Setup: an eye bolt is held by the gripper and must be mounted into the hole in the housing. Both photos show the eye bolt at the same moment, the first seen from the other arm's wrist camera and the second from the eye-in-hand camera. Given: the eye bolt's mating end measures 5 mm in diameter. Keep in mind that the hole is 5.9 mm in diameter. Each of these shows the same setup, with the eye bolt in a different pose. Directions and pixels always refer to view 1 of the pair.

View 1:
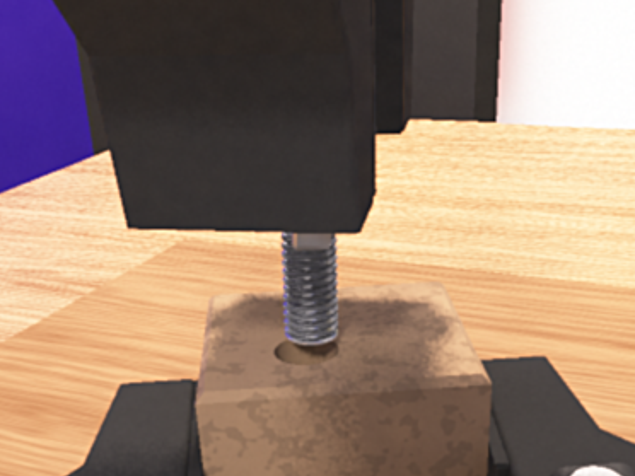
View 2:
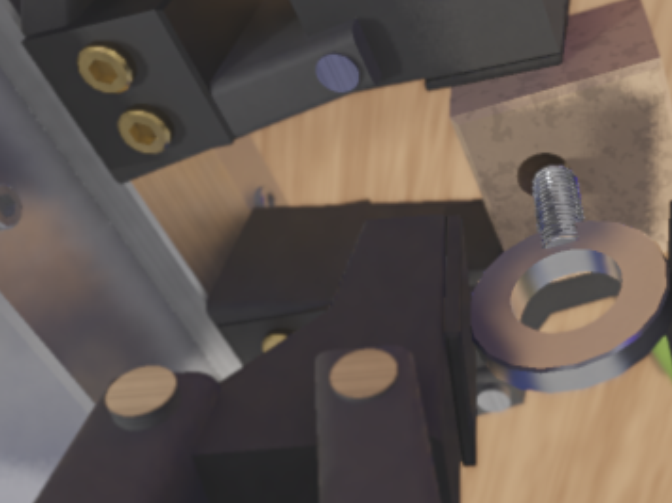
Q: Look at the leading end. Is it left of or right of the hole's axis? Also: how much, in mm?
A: right, 0.5 mm
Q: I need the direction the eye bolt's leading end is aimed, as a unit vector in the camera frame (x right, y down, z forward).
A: [0.01, 0.88, 0.48]
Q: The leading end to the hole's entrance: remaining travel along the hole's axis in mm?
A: 1.1 mm

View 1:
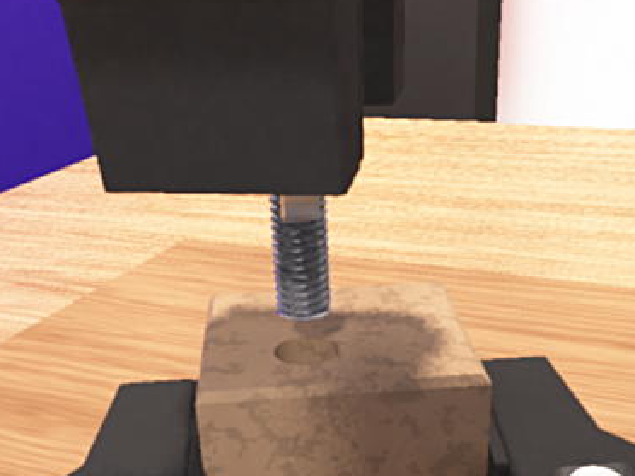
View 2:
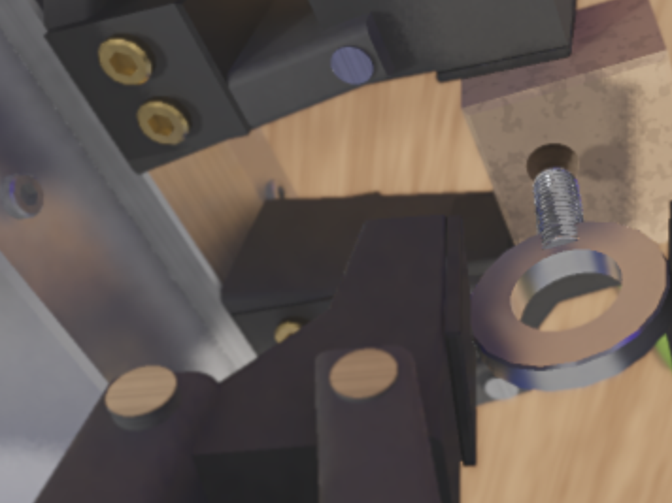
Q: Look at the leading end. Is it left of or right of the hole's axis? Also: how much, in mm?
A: 0.0 mm
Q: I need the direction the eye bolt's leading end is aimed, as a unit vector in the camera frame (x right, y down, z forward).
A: [0.03, 0.88, 0.48]
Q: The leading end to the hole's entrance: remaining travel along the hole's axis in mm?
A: 3.9 mm

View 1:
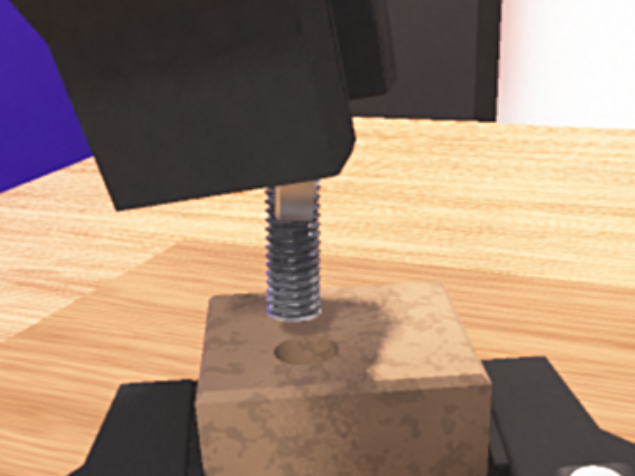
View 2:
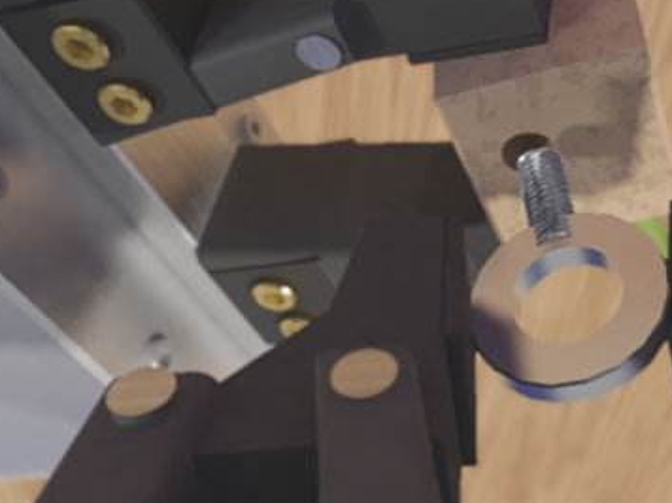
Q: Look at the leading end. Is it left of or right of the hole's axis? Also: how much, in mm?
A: left, 0.9 mm
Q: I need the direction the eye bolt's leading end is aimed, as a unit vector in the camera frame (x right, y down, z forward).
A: [-0.01, 0.92, 0.40]
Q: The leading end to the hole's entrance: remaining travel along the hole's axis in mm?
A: 3.1 mm

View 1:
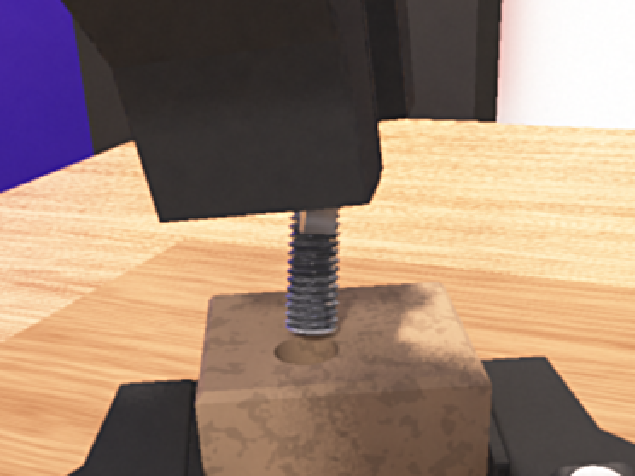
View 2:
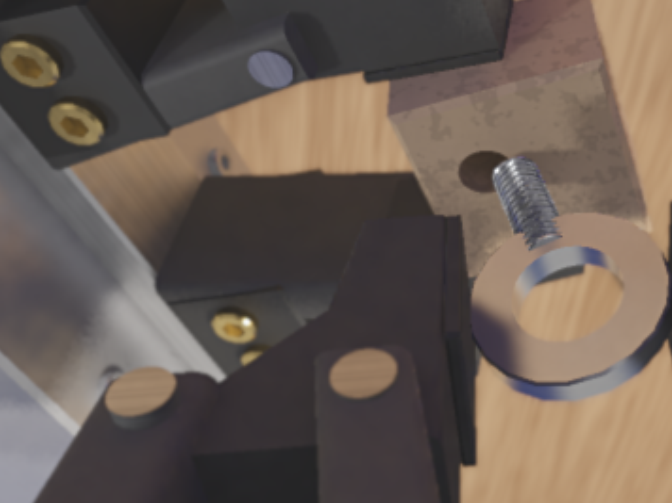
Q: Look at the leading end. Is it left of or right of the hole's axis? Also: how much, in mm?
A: right, 0.5 mm
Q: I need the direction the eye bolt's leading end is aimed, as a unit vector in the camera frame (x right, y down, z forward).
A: [-0.05, 0.96, 0.27]
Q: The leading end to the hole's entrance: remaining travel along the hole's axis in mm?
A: 0.7 mm
